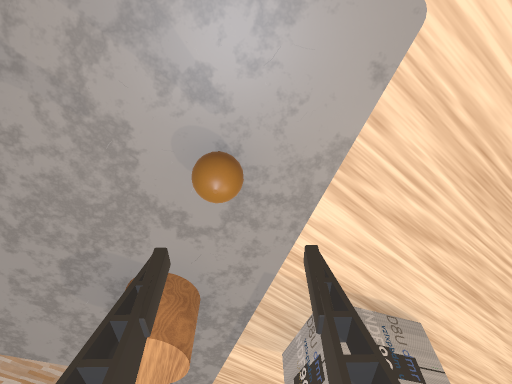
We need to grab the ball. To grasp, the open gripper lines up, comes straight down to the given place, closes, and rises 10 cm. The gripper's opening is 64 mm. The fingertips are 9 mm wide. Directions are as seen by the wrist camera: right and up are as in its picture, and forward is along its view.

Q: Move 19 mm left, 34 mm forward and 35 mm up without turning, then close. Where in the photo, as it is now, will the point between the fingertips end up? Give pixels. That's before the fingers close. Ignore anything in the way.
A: [208, 183]

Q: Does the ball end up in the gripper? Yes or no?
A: No

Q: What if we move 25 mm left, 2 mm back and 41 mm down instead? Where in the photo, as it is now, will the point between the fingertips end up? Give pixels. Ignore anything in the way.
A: [183, 342]

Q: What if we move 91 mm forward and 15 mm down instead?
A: [243, 250]

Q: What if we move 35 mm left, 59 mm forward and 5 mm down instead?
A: [189, 244]

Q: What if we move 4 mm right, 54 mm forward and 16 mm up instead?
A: [248, 214]
